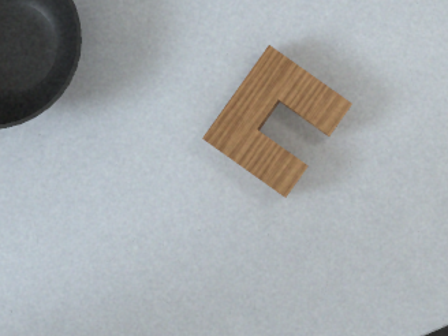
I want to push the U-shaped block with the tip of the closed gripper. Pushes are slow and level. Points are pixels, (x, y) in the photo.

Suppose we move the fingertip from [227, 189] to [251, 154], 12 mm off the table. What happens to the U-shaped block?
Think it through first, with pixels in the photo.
In the photo, it goes mostly up.
The center of mass is at [274, 119].
The push's line passes through the center of mass.
Pushing up, through the center of mass, slides it with almost no turn.
Answer: It slides along with almost no turn.
